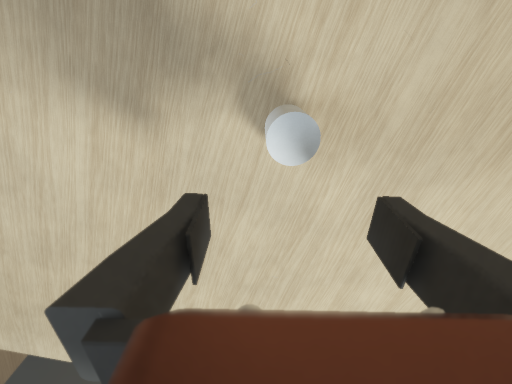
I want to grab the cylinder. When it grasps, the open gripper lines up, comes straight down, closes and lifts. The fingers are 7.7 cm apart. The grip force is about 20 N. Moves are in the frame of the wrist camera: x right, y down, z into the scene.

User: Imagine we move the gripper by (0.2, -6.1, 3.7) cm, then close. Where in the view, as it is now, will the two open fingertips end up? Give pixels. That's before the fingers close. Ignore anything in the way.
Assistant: (224, 113) and (346, 115)

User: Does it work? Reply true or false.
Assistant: true

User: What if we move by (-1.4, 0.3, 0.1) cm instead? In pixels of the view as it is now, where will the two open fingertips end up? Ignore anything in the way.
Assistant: (182, 220) and (341, 223)

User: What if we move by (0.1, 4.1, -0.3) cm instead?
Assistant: (210, 304) and (376, 307)

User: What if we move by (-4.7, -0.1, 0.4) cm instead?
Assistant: (116, 211) and (272, 214)

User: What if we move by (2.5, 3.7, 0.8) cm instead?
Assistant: (260, 285) and (412, 288)

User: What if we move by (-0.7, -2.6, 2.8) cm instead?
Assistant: (207, 167) and (336, 169)

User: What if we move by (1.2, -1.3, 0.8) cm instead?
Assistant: (236, 187) and (387, 190)
